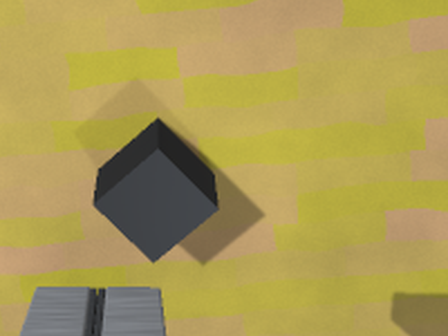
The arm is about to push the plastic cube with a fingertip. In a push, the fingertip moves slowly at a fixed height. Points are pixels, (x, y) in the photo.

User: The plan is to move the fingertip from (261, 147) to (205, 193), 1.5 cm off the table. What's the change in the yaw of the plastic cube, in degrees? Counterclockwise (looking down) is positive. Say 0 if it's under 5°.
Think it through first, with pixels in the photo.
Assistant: In the photo, it goes mostly left.
The center of mass is at (155, 188).
The push's line passes below the center of mass.
Pushing left, below the center of mass, turns it clockwise.
Answer: -25
